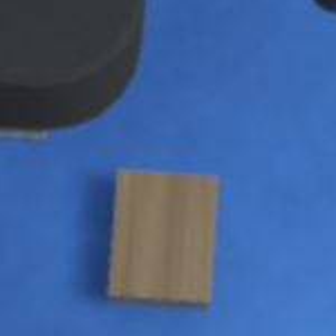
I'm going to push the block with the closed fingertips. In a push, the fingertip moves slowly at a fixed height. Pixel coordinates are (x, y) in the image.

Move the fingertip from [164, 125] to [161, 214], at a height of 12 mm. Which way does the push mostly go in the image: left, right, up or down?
down

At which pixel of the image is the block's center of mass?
[162, 240]

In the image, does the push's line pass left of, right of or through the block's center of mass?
Through it

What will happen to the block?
It slides along with almost no turn.
